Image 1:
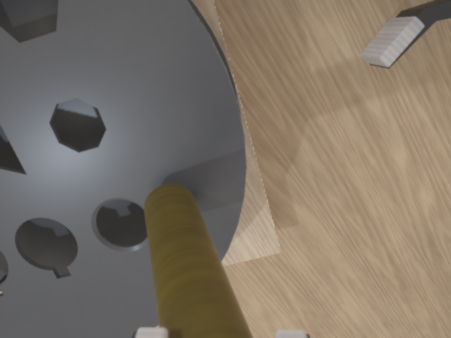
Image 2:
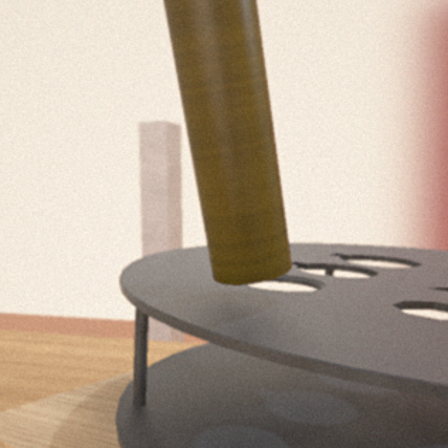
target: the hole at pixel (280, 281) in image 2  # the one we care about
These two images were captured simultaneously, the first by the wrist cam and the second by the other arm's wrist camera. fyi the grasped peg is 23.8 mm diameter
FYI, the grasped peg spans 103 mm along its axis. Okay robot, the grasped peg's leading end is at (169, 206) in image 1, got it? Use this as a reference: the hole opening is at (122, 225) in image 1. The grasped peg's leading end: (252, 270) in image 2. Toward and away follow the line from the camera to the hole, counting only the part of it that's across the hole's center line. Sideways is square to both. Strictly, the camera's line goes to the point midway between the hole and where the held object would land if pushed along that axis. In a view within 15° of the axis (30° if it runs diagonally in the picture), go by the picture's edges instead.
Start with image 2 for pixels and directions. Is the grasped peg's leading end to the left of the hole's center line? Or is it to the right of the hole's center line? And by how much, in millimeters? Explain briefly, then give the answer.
Tip at (252, 270), hole at (280, 281)
Gap along the axis ≈ 7.7 mm
Pushed straight in, it lands at (250, 296)
Its miss has a component of 29.0 px to the left
Scale that way ≈ 3.13 px/mm
Offset = 29.0 / 3.13 = 9.3 mm
Answer: Left, 9.3 mm
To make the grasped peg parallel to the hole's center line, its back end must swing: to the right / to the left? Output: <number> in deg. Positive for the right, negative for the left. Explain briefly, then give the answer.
Tip at (252, 270)
50 mm back along its center line: (225, 96)
If it were straight, that would be at (264, 94)
The difference has a component of 37.3 px to the left
At about 3.63 px/mm, that's 37.3 / 3.63 = 10.3 mm
Its back end leans asin(10.3 / 50) = 12° that way, so its tip points to the right
Answer: +12
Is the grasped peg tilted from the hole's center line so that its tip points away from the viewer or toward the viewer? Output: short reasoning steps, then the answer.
If it were straight, the grasped peg would be seen about 81° from end-on
It's seen about 72° from end-on
Its back end leans 81 - 72 = 9° toward the viewer, so its tip points away from the viewer
Answer: Away
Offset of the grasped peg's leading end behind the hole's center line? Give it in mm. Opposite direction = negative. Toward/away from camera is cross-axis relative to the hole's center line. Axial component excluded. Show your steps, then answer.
Image 2: tip at (252, 270), hole at (280, 281)
Image 1: tip at (169, 206), hole at (122, 225)
Let g be the gap along the axis, d the offset away from image 2's camera, and s the offset to the right in image 2
s ≈ -9.3 mm
In image 2 it looks 2.6 mm out along the axis: 0.98 g + 0.17 d = 2.6
In image 1 it looks -16.6 mm out along the axis: 0.57 g + 0.8 d - 0.19 s = -16.6
Solving: g = 7.6 mm, d = -28.4 mm
Answer: -28.4
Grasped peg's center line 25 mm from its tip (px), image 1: (177, 235)
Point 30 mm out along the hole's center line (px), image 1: (103, 262)
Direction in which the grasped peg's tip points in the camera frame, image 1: [-0.26, -0.37, 0.89]
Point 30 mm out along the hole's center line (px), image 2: (287, 192)
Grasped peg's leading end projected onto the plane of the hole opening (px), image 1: (172, 199)
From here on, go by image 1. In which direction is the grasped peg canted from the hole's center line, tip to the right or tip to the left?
Left
